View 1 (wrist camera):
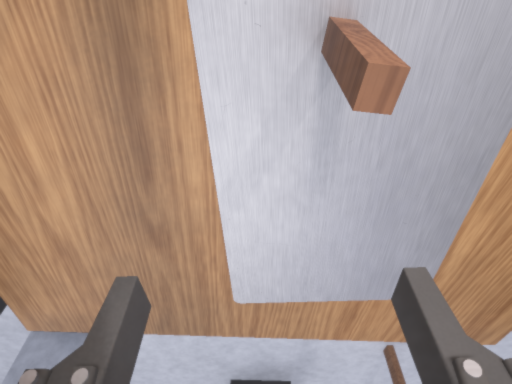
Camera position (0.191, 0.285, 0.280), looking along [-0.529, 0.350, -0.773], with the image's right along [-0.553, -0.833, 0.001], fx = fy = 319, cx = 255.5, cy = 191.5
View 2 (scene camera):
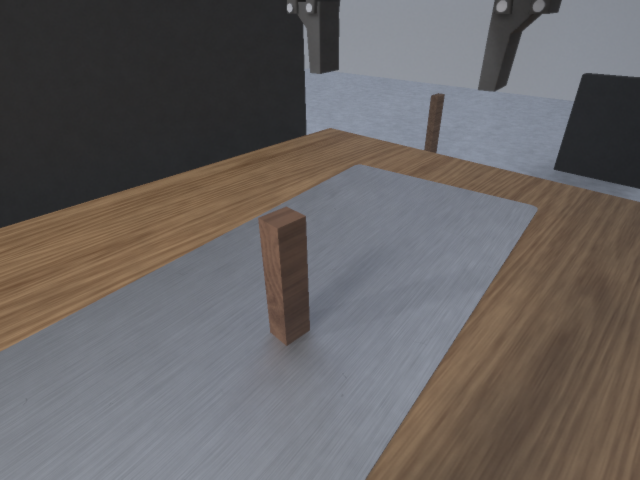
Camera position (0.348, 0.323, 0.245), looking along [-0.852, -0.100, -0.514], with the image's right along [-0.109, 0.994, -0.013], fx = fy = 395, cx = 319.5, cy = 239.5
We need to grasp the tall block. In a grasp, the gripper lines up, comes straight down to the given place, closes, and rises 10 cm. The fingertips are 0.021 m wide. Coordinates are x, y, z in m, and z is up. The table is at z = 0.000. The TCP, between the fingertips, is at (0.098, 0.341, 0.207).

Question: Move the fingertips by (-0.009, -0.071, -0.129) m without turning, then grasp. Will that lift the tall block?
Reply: Yes

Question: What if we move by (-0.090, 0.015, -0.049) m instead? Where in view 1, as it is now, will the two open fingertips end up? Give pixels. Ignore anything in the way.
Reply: (245, 299) and (392, 295)

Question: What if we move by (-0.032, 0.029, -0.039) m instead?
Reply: (167, 275) and (339, 270)

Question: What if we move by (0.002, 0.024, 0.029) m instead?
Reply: (71, 382) and (355, 376)

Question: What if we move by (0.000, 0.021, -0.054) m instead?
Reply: (144, 218) and (325, 212)
